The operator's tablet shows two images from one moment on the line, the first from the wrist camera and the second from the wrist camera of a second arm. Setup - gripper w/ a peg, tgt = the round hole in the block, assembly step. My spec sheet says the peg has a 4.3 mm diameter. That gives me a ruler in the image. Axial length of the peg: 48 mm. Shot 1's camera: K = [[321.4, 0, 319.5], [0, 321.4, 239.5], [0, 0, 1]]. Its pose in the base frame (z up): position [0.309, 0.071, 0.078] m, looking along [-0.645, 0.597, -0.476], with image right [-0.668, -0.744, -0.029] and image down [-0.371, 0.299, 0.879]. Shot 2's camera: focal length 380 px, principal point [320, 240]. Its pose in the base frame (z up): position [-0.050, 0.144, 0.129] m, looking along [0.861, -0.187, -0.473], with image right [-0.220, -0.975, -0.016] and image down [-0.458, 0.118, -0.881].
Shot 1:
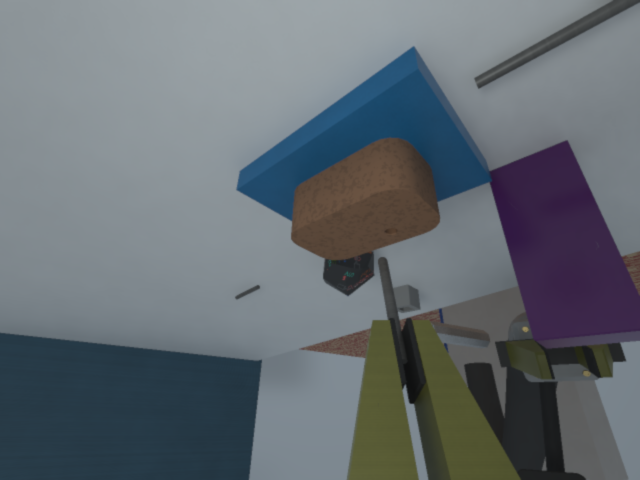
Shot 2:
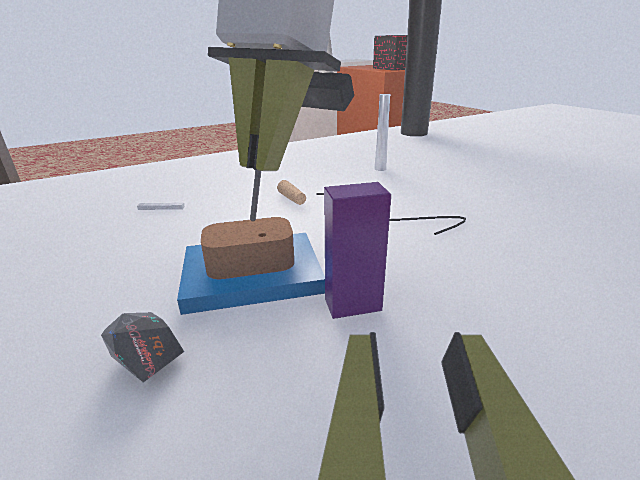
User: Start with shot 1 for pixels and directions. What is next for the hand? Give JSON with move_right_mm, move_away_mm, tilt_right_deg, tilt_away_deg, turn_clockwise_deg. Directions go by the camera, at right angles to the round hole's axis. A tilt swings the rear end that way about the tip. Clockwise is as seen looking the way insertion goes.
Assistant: {"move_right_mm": 5.0, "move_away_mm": -3.1, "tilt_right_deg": -5, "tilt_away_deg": 16, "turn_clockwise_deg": 0}
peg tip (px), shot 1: [382, 258]
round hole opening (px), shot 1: [391, 231]
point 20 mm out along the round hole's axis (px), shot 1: [395, 272]
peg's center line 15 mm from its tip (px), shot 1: [387, 284]
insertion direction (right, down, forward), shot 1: [0.03, -0.88, 0.48]
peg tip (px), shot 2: [252, 221]
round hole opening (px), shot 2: [262, 234]
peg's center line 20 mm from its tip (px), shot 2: [255, 193]
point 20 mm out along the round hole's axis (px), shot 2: [259, 209]
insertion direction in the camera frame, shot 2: [0.02, 0.88, 0.47]
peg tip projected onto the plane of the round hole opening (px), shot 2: [254, 235]
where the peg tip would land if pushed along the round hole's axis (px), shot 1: [380, 235]

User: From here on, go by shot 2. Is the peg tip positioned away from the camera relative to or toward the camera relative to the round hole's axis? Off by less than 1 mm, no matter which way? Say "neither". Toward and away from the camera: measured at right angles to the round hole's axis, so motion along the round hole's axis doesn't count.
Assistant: neither

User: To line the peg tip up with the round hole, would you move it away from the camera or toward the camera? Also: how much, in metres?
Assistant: away, 0.0004 m

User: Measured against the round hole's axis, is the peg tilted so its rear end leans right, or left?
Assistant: right
